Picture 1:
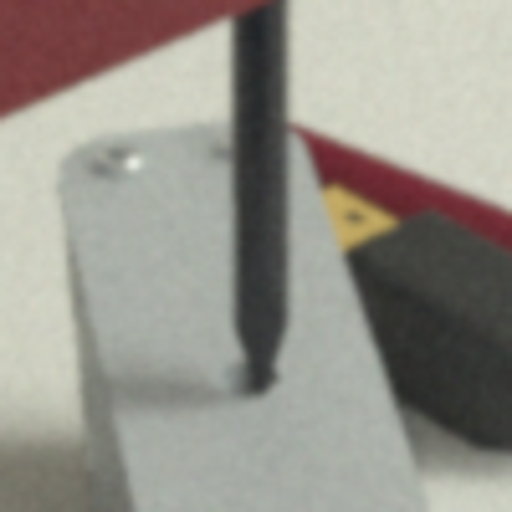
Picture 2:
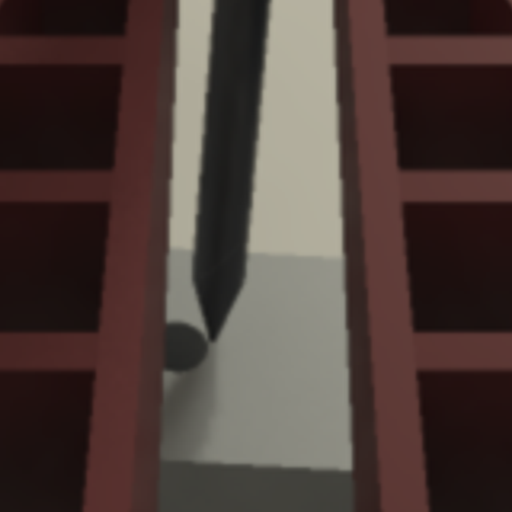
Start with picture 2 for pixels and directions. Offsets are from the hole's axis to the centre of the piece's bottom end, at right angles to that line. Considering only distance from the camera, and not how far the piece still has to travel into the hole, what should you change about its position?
Move it closer to the camera

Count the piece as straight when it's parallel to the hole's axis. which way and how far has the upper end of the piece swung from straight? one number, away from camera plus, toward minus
+3°

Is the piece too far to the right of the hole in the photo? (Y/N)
Y

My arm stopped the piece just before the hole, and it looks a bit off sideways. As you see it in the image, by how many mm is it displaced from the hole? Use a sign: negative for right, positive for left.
-2.6 mm
